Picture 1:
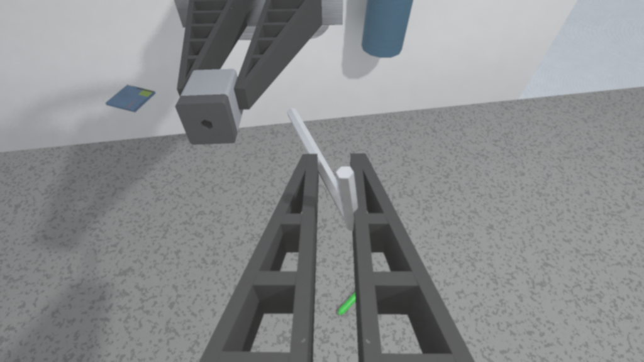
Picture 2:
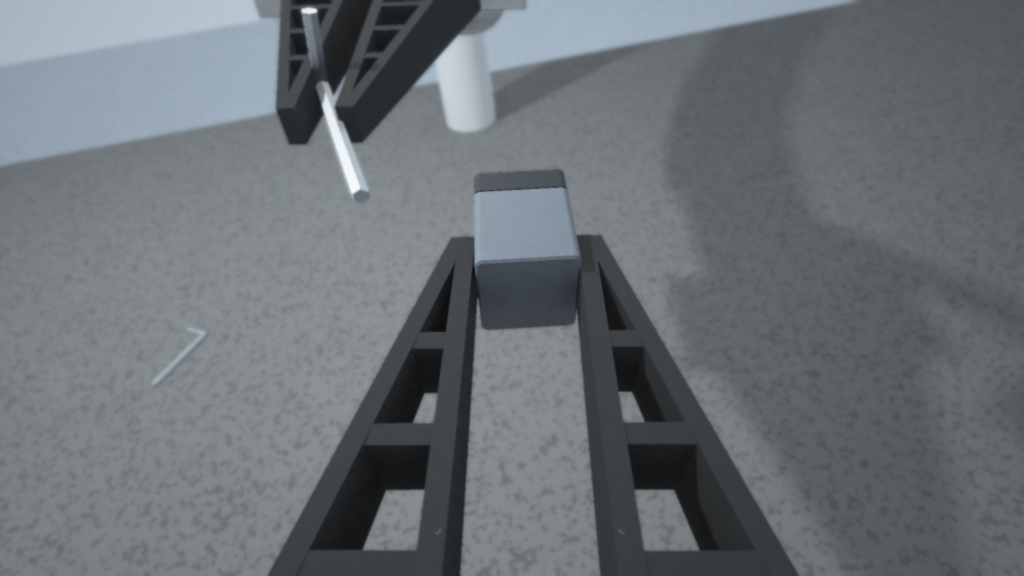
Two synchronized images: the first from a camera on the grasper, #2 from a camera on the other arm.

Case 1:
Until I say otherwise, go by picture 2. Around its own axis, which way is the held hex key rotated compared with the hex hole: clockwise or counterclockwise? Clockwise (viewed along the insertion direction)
counterclockwise
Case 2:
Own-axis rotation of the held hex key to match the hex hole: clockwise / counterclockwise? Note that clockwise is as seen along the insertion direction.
clockwise
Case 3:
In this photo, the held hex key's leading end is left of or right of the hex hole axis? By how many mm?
left, 31.2 mm
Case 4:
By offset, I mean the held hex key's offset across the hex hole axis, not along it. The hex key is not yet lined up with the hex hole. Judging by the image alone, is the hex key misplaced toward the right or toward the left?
Toward the left
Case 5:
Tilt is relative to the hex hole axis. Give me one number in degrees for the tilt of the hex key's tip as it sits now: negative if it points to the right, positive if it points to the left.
-19°
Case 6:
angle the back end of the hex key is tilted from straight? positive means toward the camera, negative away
-3°
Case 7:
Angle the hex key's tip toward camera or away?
away
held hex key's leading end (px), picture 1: (291, 111)
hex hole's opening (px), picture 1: (206, 124)
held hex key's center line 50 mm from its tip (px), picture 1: (351, 218)
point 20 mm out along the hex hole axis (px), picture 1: (192, 162)
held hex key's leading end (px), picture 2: (361, 196)
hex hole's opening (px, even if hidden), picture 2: (519, 208)
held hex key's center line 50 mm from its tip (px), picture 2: (321, 86)
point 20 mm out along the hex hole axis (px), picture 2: (514, 152)
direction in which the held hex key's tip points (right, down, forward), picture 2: [0.38, 0.67, -0.63]
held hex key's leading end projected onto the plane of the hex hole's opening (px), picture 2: (360, 198)
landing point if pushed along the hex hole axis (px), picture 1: (291, 110)
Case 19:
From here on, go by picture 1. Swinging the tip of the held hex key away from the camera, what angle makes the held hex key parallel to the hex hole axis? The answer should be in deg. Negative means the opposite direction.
-7
